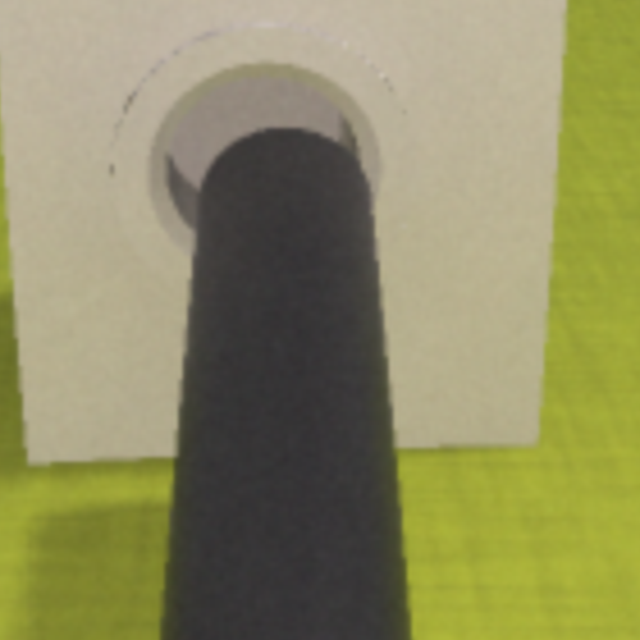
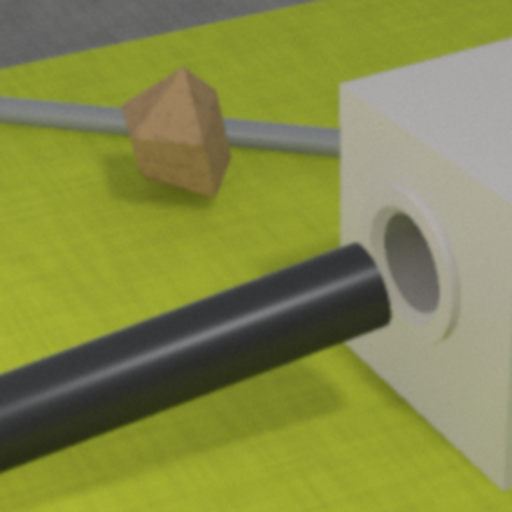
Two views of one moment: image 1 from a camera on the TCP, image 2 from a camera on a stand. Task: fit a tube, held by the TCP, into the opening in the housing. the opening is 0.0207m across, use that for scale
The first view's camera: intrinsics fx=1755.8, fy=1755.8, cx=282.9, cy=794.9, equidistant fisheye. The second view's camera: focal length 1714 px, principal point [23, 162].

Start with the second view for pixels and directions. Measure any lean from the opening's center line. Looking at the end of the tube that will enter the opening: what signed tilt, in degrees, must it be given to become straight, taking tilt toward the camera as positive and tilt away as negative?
-8°
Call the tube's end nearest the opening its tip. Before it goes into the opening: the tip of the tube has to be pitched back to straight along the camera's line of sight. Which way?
Away from the lens
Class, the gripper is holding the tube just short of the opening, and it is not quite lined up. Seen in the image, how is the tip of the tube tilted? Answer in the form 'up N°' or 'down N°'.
up 3°
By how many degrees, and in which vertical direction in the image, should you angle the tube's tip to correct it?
3° down
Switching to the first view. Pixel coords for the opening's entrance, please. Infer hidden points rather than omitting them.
[264, 174]
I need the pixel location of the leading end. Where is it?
[285, 205]
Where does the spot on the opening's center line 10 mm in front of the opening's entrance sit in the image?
[272, 203]
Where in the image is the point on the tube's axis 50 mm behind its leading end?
[285, 486]
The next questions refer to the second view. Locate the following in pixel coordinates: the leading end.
[369, 284]
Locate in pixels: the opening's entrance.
[403, 265]
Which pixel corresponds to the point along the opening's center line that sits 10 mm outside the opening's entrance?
[359, 279]
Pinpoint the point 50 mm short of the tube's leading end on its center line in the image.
[133, 373]
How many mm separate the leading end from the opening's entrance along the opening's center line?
8.7 mm
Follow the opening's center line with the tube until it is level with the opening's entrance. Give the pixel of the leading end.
[407, 272]
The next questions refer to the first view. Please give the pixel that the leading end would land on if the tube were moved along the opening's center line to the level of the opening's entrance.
[278, 180]
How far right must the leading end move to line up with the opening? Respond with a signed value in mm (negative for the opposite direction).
-1.2
